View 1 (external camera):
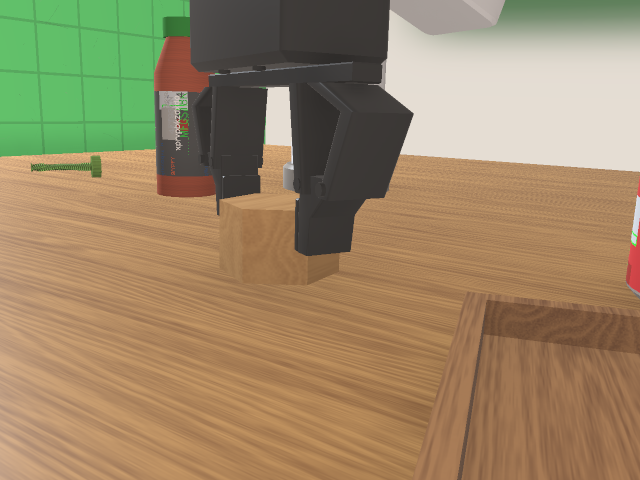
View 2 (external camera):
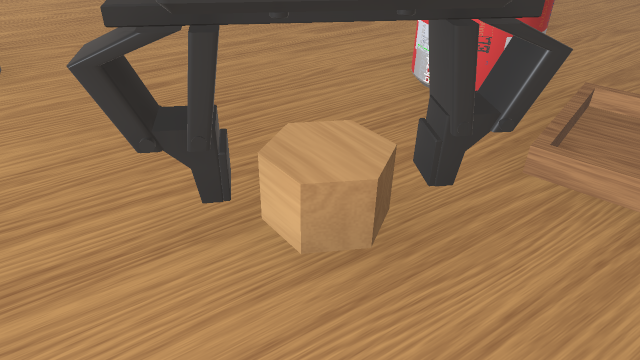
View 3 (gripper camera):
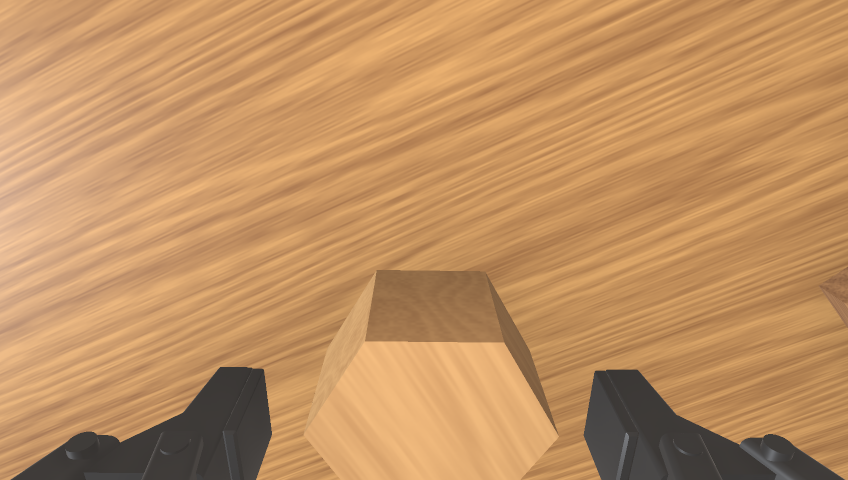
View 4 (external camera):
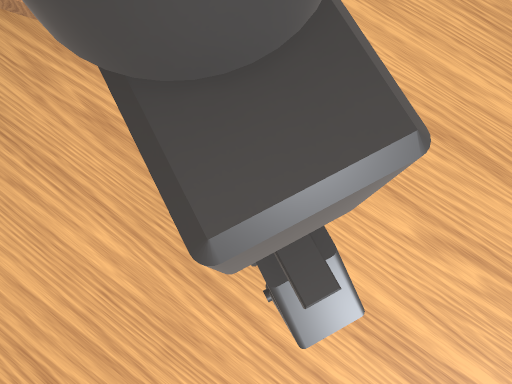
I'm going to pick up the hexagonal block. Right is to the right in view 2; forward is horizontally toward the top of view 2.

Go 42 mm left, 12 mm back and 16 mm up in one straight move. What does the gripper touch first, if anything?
The hexagonal block
